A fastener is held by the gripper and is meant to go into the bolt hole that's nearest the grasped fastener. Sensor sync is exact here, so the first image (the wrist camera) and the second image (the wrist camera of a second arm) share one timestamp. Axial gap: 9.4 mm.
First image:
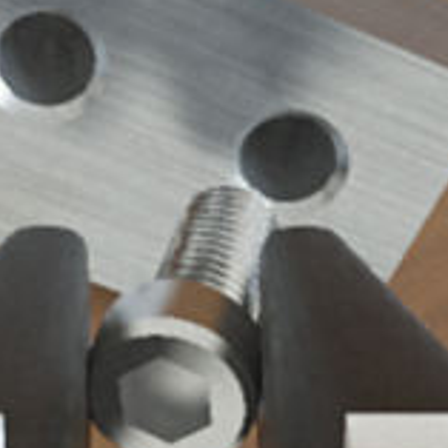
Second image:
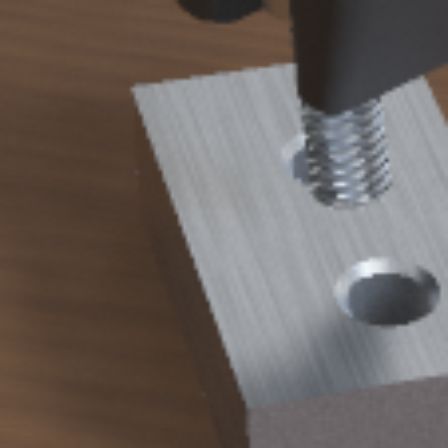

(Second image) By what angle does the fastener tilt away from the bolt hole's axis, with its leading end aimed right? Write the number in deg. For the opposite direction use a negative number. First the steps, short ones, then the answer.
Leading end at [351, 191]
10 mm back along its center line: [340, 95]
If it were straight, that would be at [351, 104]
The difference has a component of 11.2 px left
At about 10.58 px/mm, that's 11.2 / 10.58 = 1.1 mm
Its back end leans asin(1.1 / 10) = 6° that way, so its leading end points right
Answer: 6
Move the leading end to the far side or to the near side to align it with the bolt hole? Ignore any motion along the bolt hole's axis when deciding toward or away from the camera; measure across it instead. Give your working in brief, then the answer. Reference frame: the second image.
The second image: leading end at [351, 191], bolt hole at [387, 292]
The first image: leading end at [230, 224], bolt hole at [288, 165]
Let g be the gap along the axis, d the offset away from the second image's camera, and s the offset to the right in the second image
s ≈ -3.5 mm
In the second image it looks 9.6 mm out along the axis: 0.77 g + 0.63 d + 0.01 s = 9.6
In the first image it looks 4.1 mm out along the axis: 0.47 g - 0.65 d - 0.6 s = 4.1
Solving: g = 9.4 mm, d = 3.8 mm
Answer: Near side
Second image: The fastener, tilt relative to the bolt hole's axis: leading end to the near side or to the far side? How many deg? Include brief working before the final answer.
Leading end at [351, 191]
10 mm back along its center line: [340, 95]
If it were straight, that would be at [351, 104]
The difference has a component of 10.8 px to the far side
At about 6.39 px/mm, that's 10.8 / 6.39 = 1.7 mm
Its back end leans asin(1.7 / 10) = 10° that way, so its leading end points to the near side
Answer: Near side, 10 degrees
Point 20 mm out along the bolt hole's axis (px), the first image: [302, 289]
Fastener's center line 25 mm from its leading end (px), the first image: [168, 393]
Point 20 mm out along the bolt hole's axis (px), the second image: [389, 123]
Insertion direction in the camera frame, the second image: [-0.04, 0.63, 0.78]
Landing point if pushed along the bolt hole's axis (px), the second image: [352, 267]
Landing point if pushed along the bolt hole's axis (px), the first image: [228, 169]
